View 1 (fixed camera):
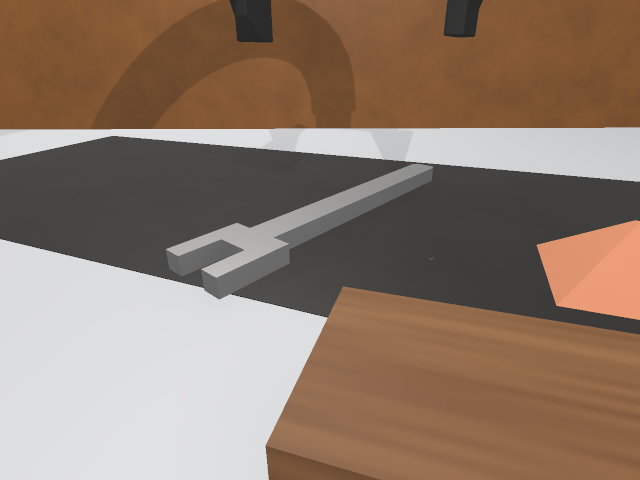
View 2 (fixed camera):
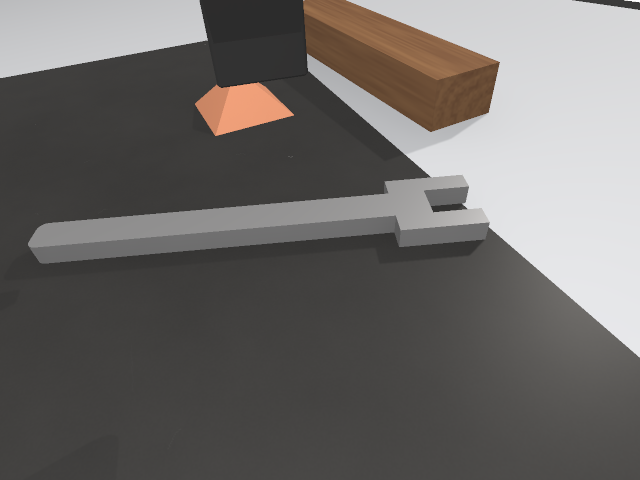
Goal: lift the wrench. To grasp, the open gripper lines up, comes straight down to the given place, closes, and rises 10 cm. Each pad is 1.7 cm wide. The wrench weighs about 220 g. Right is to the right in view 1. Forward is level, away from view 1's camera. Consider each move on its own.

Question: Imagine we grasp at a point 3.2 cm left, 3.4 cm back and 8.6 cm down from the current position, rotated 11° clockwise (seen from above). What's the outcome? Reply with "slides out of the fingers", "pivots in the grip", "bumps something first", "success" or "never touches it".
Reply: bumps something first

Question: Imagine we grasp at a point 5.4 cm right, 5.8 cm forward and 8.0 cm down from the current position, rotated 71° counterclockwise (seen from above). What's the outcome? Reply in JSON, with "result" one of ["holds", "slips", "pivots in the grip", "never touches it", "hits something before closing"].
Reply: {"result": "hits something before closing"}

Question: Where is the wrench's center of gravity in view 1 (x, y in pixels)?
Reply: (332, 211)

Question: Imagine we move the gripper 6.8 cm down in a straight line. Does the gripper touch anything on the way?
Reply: No

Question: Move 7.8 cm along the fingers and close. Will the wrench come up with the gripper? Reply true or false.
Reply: true

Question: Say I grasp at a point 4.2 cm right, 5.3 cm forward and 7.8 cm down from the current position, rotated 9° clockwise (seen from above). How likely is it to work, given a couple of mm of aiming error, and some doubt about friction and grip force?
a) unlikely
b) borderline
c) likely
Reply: c

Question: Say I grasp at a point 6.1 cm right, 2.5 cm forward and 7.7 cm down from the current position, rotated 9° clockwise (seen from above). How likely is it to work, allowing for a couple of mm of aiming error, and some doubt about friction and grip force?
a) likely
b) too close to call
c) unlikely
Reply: a

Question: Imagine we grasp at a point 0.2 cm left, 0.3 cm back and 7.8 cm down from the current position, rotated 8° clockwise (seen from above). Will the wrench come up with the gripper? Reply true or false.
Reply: true
